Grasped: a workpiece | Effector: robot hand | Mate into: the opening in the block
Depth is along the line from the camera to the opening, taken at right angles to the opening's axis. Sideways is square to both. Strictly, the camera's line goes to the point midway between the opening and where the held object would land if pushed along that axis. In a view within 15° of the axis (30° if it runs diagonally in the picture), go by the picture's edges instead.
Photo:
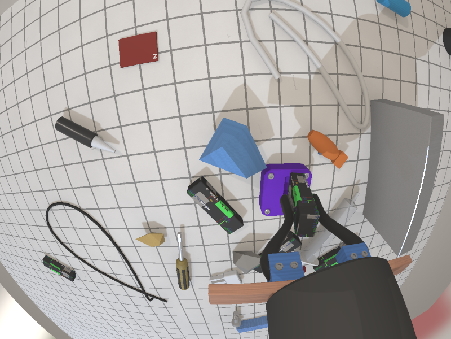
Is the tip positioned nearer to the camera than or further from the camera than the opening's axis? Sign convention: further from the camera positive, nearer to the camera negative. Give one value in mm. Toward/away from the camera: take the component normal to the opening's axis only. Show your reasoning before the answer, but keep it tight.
Tip at (296, 181), opening at (291, 186)
Gap along the axis ≈ 2.6 mm
Pushed straight in, it lands at (295, 180)
Its miss has a component of 2.7 px nearer to the camera
Scale that way ≈ 1.01 px/mm
Offset = 2.7 / 1.01 = 2.7 mm
So: -2.7
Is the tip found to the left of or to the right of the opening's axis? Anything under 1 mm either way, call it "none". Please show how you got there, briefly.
Tip at (296, 181), opening at (291, 186)
Gap along the axis ≈ 2.6 mm
Pushed straight in, it lands at (295, 180)
Its miss has a component of 5.9 px to the right
Scale that way ≈ 1.2 px/mm
Offset = 5.9 / 1.2 = 4.9 mm
So: Right
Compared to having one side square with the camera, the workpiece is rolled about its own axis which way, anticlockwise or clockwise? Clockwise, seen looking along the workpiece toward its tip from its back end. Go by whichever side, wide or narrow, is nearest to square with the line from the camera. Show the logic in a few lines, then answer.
Across its tip, its midline runs from (289, 181) to (302, 182)
Square to the camera, that would run from (289, 183) to (302, 180)
So it's rolled about 23° clockwise
So: Clockwise
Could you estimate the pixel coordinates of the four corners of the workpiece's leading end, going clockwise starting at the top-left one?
(291, 172), (303, 173), (300, 190), (288, 189)
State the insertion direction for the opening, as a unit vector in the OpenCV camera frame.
[0.00, -0.39, 0.92]
